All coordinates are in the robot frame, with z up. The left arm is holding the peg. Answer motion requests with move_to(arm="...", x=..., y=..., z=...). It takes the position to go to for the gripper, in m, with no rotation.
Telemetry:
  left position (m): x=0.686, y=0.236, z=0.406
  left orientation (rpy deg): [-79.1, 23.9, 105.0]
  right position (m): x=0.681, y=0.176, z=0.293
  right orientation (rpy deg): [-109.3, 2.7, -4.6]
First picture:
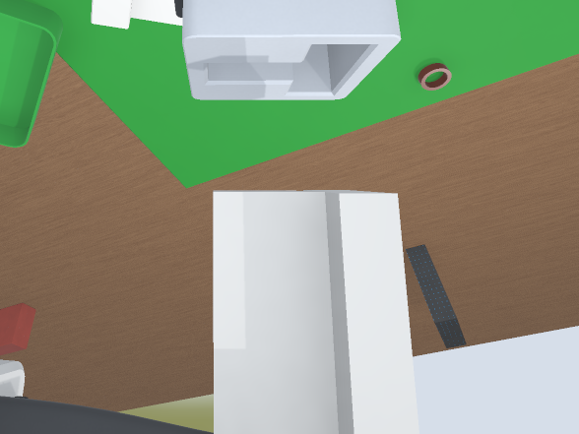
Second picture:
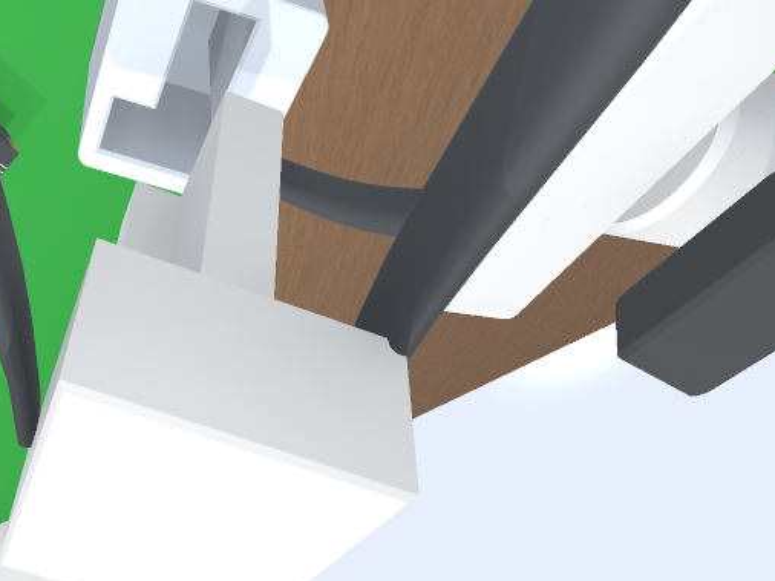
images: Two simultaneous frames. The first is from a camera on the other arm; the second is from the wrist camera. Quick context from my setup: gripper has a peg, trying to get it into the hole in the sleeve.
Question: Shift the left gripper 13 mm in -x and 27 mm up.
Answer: move_to(arm="left", x=0.673, y=0.236, z=0.433)
